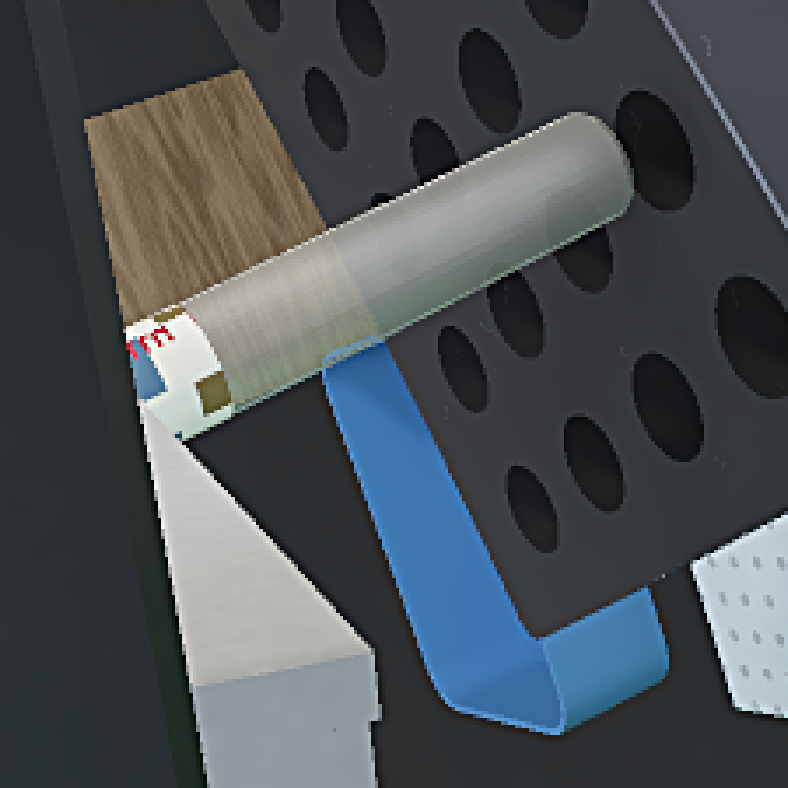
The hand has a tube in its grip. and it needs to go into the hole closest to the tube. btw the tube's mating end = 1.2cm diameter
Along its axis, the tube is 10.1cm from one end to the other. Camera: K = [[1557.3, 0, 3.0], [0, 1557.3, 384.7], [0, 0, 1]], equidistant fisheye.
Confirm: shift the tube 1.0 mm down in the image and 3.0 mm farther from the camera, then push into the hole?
Not yet. That move goes the wrong way. Swing the tube's rear end 5 degrees up in the image, pivoting on its tip. Shift the tube 1.0 mm down in the image and 3.0 mm closer to the camera. Then slide it straight in.
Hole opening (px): (653, 151)
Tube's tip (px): (601, 161)
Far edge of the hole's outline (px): (621, 163)
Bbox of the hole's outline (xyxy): [614, 90, 694, 212]
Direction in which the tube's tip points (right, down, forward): [0.89, -0.43, 0.13]
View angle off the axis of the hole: 55 degrees
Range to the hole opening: 17.0 cm
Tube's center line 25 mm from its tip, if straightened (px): (406, 234)
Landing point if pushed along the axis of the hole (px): (636, 148)
